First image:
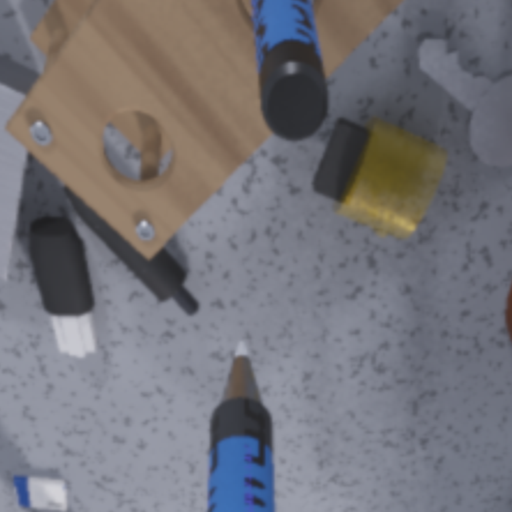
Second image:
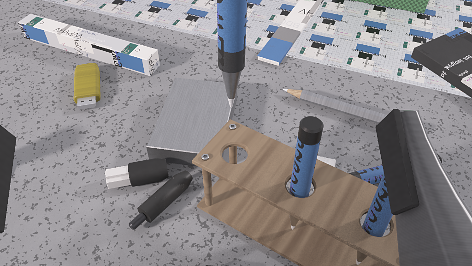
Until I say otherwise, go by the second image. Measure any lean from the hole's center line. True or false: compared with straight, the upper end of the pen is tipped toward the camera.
False

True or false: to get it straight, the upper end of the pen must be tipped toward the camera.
True

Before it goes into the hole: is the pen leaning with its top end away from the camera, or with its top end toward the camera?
away

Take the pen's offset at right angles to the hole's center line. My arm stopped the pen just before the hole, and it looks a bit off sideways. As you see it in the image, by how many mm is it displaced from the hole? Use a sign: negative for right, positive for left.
+1.6 mm

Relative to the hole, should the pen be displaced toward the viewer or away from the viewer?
Away from the viewer

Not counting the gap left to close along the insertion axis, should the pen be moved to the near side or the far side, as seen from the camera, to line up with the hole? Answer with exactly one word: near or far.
far
